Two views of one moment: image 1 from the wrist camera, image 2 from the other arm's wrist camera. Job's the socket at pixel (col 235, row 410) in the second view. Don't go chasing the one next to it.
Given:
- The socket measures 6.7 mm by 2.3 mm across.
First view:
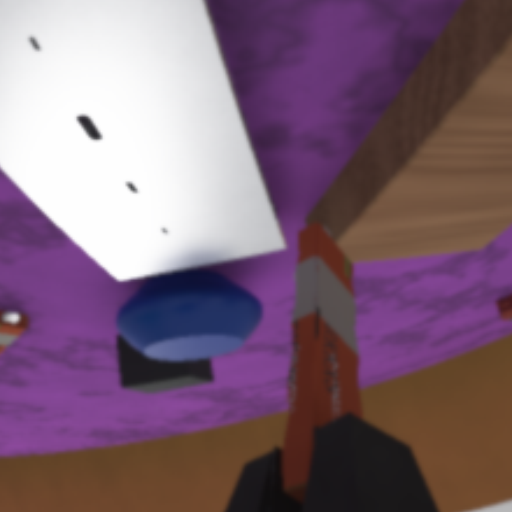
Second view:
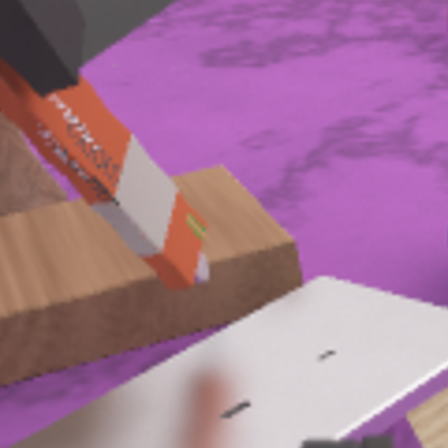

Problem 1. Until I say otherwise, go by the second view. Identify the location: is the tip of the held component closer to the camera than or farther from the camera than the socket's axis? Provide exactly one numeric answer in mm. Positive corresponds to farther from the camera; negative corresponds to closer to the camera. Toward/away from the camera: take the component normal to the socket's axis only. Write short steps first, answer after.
The second view: leading end at x=206, y=276, socket at x=235, y=410
The first view: leading end at x=326, y=230, socket at x=132, y=187
Let g be the gap along the axis, d the offset away from the second view's camera, and s the offset to the right in the second view
s ≈ 0.1 mm
In the second view it looks 28.5 mm out along the axis: 0.88 g + 0.48 d = 28.5
In the first view it looks 45.8 mm across the axis (right is positive): 0.95 d - 0.31 s = 45.8
Solving: g = 6.1 mm, d = 48.2 mm
Answer: 48.2
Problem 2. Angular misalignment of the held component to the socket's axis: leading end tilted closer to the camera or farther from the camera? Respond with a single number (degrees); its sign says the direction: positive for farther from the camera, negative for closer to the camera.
28
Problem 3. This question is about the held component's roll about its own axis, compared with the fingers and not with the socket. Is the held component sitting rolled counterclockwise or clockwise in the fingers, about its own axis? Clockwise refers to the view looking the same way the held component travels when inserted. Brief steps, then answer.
Across its leading end, its midline runs from x=205, y=282 to x=208, y=270
Square in the fingers, that would run from x=206, y=282 to x=206, y=270
So it's rolled about 11° clockwise
Answer: Clockwise
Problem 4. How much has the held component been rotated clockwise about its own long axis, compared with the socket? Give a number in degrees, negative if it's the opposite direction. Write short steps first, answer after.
Across its leading end, its midline runs from x=205, y=282 to x=208, y=270
Matched to the socket, that would run from x=202, y=282 to x=210, y=270
So it's rolled about 25° counterclockwise
Answer: -25
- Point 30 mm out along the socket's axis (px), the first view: x=142, y=323
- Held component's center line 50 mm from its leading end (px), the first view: x=326, y=388
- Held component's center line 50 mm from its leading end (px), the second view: x=72, y=127
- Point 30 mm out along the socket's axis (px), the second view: x=201, y=256
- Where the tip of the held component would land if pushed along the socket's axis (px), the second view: x=212, y=303
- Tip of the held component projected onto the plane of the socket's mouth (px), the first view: x=320, y=207
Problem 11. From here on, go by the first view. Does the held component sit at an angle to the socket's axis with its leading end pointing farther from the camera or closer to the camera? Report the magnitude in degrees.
Farther, 31 degrees
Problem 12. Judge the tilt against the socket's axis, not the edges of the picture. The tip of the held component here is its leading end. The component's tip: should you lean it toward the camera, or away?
toward
